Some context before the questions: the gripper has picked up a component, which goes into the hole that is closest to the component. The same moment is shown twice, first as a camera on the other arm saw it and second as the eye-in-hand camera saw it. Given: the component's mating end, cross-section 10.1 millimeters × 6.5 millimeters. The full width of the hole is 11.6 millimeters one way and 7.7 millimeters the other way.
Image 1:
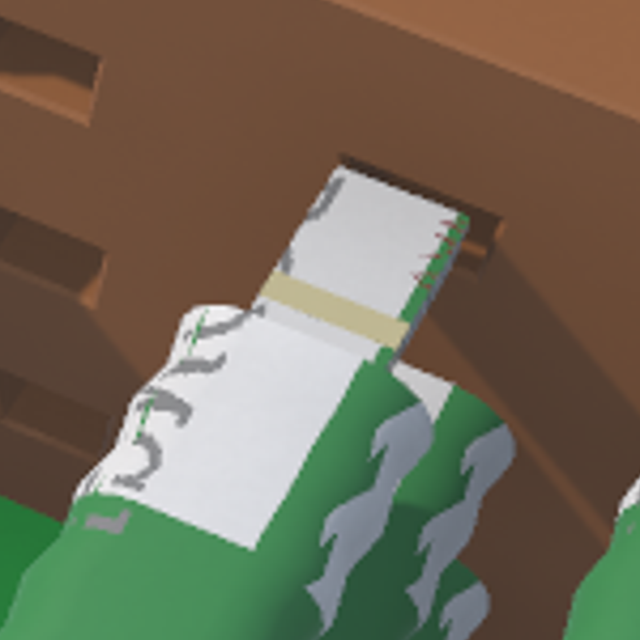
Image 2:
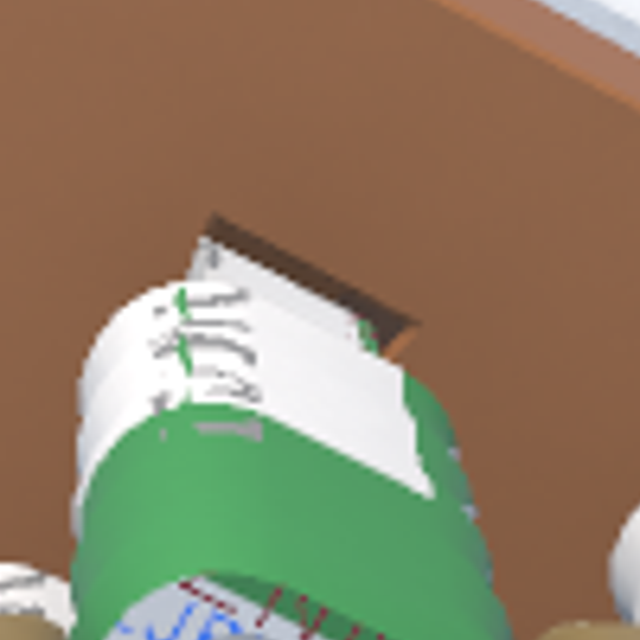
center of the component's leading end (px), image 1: (403, 218)
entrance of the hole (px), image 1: (419, 222)
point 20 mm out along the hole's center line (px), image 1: (293, 437)
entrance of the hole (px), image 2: (276, 337)
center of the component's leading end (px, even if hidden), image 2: (256, 329)
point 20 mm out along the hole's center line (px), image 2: (296, 473)
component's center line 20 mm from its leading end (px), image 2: (273, 464)
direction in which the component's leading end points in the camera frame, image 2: [0.04, -0.25, 0.97]
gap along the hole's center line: 0 mm
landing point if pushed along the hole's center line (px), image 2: (256, 328)
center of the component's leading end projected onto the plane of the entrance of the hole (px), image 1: (403, 217)
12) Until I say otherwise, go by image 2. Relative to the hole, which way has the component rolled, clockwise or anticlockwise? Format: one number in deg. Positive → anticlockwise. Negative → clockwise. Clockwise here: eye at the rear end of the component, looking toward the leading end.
1
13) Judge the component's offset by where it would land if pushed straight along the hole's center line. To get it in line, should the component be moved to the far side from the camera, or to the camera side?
To the far side from the camera, 1 mm.
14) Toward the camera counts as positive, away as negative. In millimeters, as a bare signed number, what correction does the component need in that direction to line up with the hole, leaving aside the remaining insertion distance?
-1
